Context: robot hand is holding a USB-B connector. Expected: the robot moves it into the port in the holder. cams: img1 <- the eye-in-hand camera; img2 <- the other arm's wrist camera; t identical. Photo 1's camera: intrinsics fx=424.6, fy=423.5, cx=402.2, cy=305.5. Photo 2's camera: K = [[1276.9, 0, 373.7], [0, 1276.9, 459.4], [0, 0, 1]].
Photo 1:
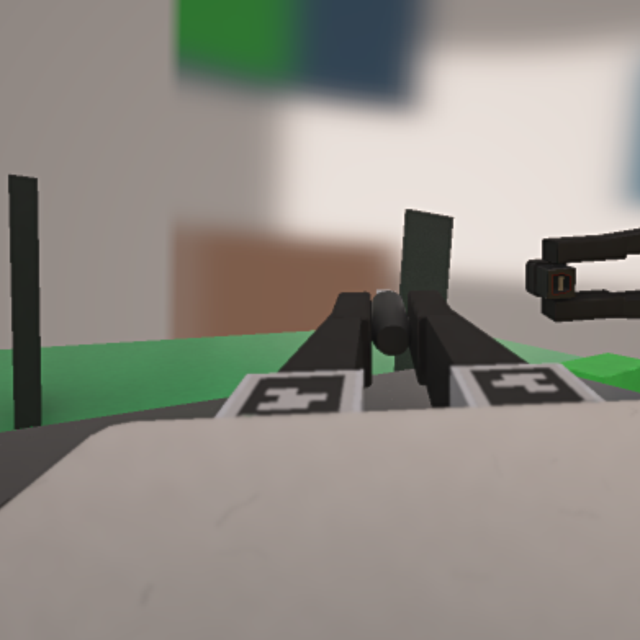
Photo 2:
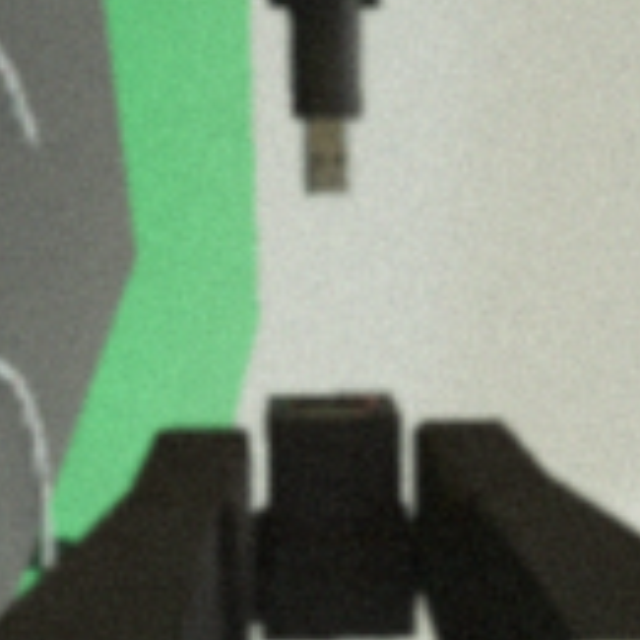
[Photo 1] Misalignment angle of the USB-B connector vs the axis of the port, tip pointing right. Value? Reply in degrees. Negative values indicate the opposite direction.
0
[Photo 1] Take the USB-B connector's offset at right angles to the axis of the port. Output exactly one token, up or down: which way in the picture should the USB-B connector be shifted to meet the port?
up
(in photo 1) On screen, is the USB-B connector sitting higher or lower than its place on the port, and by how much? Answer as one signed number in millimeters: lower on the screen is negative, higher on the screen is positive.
-1.7 mm
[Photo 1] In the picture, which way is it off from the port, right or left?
left
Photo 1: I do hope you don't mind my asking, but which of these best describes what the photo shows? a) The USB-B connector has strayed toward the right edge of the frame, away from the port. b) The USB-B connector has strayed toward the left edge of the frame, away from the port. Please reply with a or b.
b
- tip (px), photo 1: [386, 299]
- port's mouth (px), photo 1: [561, 283]
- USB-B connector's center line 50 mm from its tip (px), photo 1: [392, 337]
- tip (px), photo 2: [328, 195]
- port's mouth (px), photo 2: [331, 403]
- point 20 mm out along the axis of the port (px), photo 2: [326, 212]
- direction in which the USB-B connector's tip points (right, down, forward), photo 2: [0.02, 0.97, 0.24]
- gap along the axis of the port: 19.3 mm
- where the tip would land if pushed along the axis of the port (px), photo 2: [331, 312]
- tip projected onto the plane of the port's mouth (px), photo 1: [384, 289]
